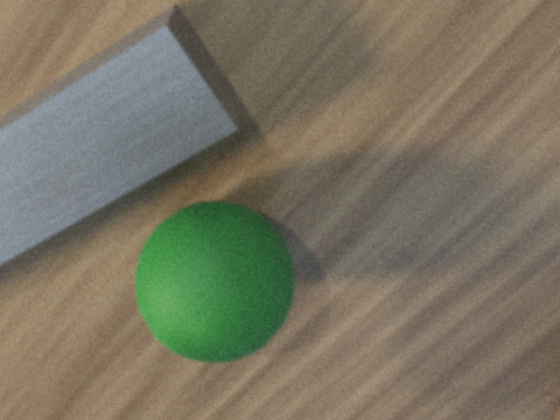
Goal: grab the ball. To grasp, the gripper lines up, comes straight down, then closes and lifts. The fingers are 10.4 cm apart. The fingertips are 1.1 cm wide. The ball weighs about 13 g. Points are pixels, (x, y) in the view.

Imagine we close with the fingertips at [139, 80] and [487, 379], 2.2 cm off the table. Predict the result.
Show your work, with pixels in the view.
Way in: clear.
Between the pads: nothing. They close 0.3 cm to the side of it.
Answer: The fingers miss it, and close on air.
